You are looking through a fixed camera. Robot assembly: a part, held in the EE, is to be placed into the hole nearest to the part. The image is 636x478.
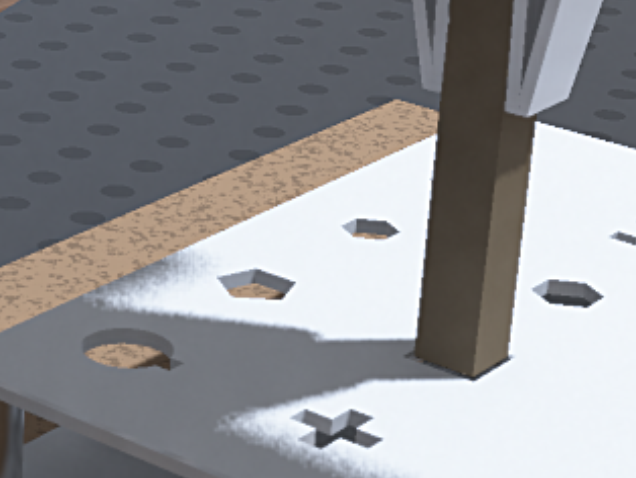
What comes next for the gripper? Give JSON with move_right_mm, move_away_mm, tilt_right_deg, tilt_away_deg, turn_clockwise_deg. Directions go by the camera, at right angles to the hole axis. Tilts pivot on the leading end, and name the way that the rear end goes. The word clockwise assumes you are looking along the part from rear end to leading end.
{"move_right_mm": -0.2, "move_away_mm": 0.5, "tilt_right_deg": 0, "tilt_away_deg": 0, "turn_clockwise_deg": 0}
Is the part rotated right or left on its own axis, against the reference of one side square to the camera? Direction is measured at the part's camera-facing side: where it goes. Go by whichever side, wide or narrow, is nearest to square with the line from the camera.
Left
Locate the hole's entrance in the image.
(459, 356)
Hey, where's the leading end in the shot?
(460, 357)
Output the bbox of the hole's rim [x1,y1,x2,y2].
[405, 333, 513, 380]
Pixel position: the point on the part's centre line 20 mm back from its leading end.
(478, 199)
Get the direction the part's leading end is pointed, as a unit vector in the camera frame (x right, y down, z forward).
[-0.04, 0.93, 0.37]
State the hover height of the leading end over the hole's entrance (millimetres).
0.2
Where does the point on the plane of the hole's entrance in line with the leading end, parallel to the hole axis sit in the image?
(460, 358)
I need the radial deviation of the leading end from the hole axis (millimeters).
0.5
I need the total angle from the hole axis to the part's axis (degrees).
0
